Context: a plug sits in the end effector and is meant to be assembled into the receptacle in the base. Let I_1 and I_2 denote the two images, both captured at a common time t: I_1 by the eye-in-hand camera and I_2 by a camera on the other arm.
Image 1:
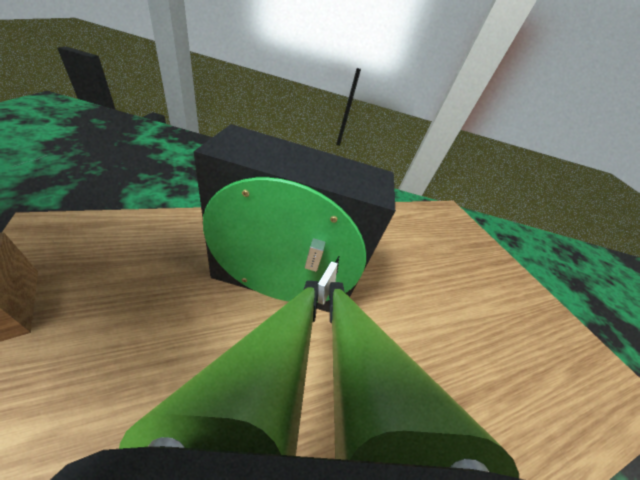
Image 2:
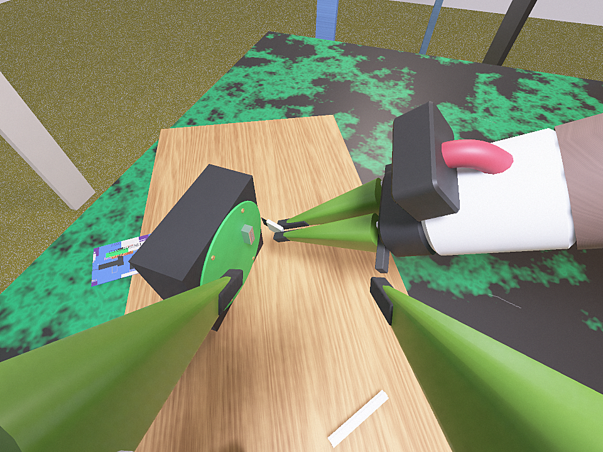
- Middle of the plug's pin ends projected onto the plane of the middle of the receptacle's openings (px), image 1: (339, 257)
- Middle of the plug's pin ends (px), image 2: (262, 220)
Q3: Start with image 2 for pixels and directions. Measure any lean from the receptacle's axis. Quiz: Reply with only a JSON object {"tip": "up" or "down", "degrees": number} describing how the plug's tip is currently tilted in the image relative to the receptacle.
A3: {"tip": "up", "degrees": 12}
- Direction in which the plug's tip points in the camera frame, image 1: [0.41, -0.58, 0.70]
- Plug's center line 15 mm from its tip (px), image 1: (328, 281)
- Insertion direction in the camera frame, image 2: [-0.94, -0.28, 0.19]
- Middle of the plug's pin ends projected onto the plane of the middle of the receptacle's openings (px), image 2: (257, 219)
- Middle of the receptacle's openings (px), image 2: (252, 235)
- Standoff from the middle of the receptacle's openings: 5.4 mm
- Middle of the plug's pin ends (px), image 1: (338, 264)
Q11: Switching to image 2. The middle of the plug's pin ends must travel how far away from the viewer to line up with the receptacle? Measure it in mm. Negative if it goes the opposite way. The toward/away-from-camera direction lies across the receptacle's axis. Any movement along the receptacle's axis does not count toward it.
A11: -0.8
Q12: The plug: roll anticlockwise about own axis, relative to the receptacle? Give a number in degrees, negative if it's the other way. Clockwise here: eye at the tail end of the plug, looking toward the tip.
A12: 11
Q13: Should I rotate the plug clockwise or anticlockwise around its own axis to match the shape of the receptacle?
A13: Clockwise
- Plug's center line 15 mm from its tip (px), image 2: (274, 227)
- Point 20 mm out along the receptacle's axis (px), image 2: (270, 241)
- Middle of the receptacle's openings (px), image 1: (313, 260)
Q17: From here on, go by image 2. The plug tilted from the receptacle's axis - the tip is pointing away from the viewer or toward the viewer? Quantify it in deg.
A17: 7° away
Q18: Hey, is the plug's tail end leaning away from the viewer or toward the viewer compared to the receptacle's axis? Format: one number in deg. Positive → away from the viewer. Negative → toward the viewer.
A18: -7
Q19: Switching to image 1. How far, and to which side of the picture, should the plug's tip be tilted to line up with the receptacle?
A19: 14° to the left
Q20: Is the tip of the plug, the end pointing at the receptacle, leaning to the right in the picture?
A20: Yes
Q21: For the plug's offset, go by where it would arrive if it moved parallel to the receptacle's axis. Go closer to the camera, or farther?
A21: Farther.
